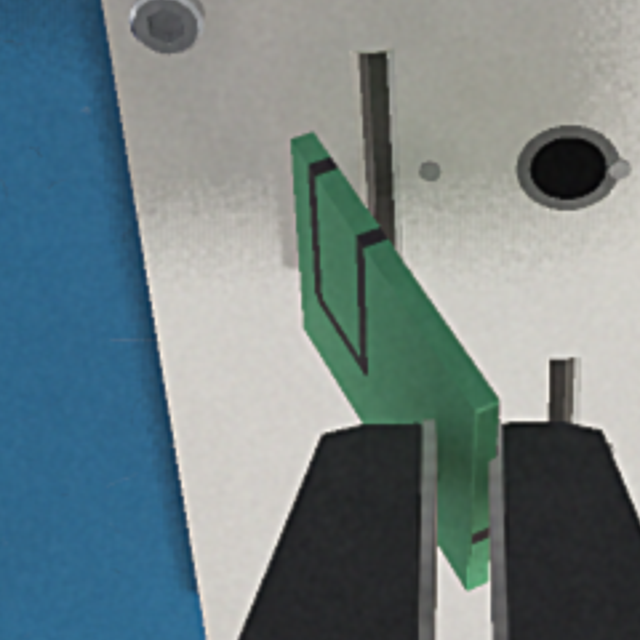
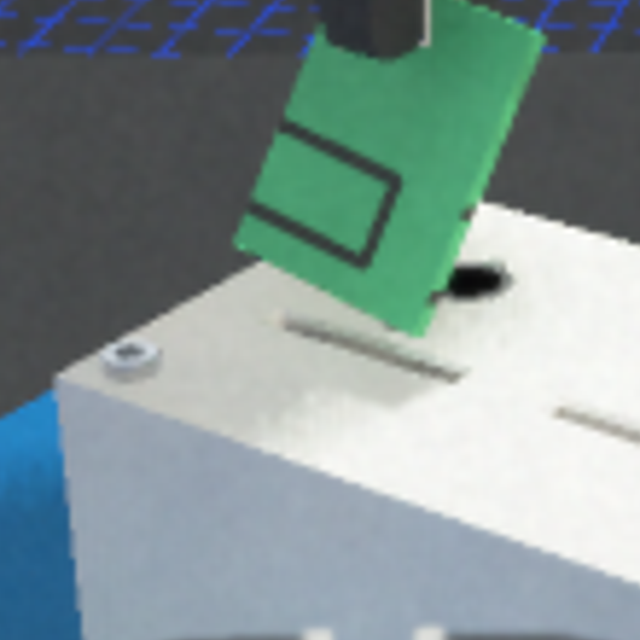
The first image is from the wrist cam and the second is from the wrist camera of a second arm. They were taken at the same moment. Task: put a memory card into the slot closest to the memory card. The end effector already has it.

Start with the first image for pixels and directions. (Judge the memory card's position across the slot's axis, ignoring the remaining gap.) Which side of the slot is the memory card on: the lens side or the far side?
the far side

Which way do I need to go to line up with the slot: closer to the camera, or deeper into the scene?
Closer to the camera.

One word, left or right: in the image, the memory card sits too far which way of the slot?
left

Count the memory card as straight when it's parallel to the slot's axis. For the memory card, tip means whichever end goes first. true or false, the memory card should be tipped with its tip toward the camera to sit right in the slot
false

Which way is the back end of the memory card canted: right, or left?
It's canted right.

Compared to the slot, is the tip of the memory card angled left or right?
Left.

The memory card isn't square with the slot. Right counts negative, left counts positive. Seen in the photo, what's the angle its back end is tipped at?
-29.1°
